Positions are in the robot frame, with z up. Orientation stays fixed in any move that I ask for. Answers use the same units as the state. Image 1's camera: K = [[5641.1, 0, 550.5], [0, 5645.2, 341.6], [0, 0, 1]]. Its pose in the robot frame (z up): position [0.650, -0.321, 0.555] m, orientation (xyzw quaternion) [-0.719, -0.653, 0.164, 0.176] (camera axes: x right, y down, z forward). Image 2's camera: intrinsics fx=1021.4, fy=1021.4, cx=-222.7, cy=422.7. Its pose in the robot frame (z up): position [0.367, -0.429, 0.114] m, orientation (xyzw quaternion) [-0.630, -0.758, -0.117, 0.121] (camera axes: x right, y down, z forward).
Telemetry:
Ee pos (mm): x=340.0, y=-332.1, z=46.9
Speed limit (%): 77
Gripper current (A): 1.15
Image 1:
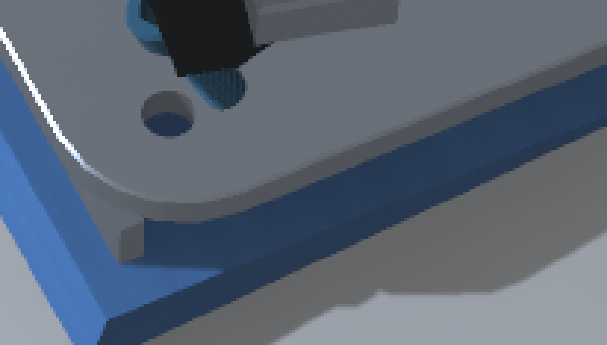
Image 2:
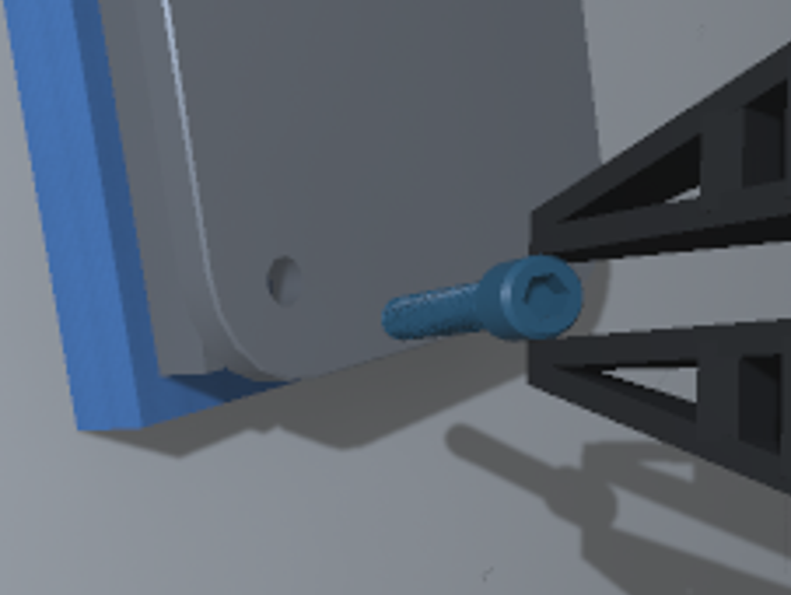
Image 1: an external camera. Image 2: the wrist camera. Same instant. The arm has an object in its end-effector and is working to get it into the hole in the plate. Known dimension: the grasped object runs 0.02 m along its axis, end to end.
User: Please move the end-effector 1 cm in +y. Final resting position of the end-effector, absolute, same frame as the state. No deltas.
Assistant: x=340.0, y=-322.1, z=46.9
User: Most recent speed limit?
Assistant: 77%
